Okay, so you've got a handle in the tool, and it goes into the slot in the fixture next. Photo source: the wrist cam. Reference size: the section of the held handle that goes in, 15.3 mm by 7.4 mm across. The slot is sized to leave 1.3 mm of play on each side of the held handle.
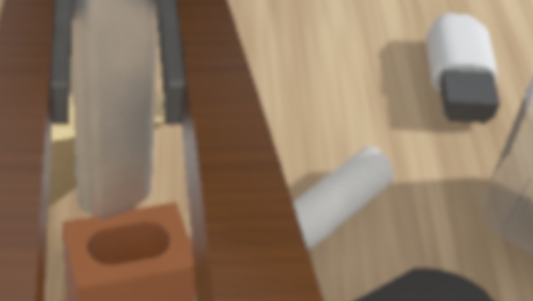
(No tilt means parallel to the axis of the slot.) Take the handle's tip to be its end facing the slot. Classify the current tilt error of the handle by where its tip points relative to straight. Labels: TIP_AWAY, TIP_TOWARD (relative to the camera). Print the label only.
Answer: TIP_AWAY
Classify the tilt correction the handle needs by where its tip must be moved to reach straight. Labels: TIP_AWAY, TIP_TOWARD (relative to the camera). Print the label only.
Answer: TIP_TOWARD
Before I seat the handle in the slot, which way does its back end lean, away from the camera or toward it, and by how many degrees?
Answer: Toward the camera, by 2.3 degrees.
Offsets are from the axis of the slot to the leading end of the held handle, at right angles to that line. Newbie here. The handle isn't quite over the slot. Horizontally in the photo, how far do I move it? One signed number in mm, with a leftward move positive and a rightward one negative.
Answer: -3 mm
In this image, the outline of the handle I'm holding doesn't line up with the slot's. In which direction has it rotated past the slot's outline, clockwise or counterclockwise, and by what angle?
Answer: Counterclockwise, 10.9°.
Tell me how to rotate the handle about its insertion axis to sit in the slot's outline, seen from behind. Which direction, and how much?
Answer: Clockwise, 10.9 degrees
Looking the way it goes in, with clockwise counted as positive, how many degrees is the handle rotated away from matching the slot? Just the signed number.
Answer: -10.9
